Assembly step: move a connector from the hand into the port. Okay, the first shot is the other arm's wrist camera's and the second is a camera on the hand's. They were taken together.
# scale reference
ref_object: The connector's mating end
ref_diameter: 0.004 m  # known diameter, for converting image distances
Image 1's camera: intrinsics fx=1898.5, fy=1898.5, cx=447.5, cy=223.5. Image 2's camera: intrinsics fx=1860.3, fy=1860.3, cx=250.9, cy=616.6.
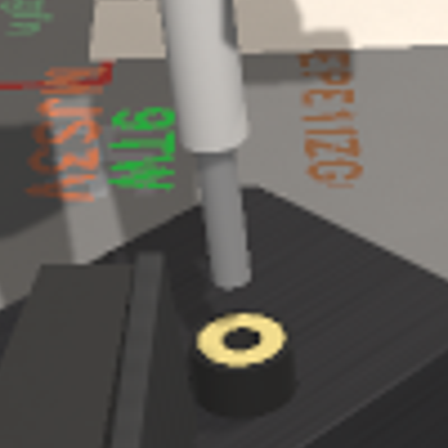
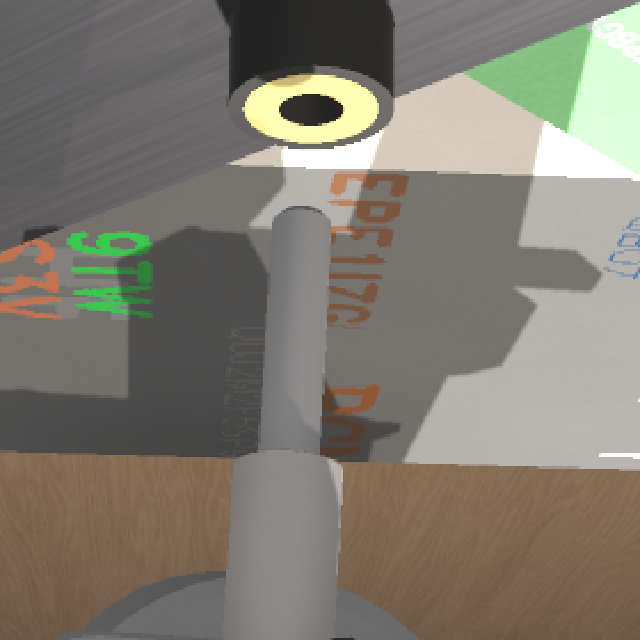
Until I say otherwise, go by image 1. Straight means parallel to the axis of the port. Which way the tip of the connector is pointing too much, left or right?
It points too much to the right.

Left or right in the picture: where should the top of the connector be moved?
Right

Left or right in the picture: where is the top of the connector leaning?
Left
